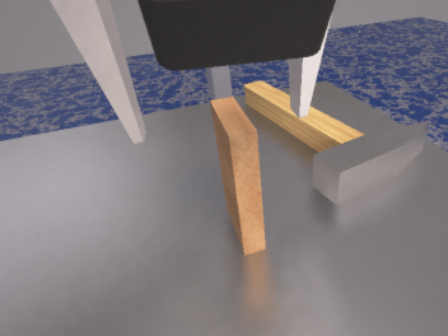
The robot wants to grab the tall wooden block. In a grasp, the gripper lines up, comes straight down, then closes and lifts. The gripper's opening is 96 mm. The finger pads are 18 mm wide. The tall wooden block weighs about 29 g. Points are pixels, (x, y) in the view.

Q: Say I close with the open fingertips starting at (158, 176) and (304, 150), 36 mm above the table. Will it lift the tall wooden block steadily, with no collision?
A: Yes
